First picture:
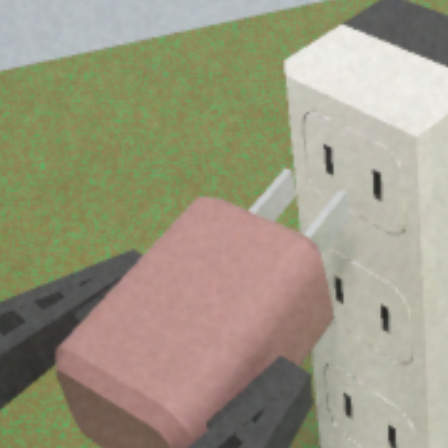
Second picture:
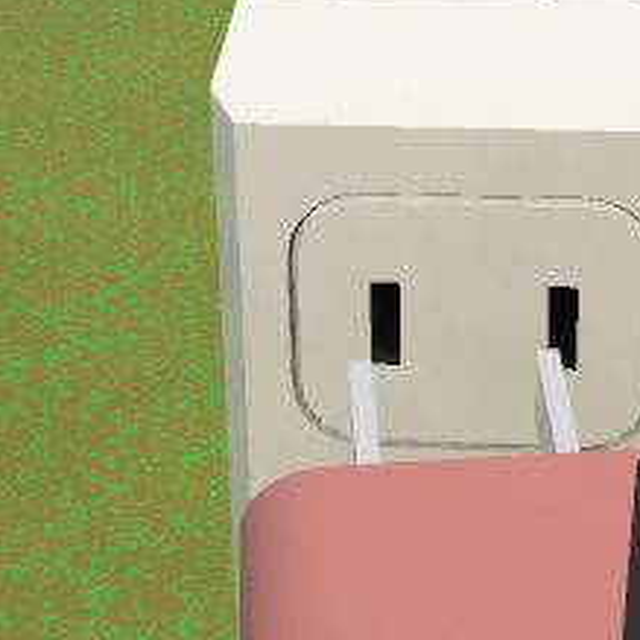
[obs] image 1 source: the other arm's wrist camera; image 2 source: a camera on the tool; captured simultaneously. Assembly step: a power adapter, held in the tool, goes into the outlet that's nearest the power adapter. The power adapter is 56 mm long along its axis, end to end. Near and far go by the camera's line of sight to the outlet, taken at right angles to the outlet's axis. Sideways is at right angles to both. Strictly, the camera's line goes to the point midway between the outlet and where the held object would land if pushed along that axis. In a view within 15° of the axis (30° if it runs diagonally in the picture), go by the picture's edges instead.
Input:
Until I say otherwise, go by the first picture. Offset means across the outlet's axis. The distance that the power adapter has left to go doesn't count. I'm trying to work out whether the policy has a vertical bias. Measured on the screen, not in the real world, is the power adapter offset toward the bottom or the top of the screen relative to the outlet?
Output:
Top
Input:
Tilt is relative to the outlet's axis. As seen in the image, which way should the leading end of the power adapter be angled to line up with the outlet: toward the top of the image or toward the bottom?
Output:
bottom
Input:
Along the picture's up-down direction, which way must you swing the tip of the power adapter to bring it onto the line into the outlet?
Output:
Downward
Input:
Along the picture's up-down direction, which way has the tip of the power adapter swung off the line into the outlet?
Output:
Upward
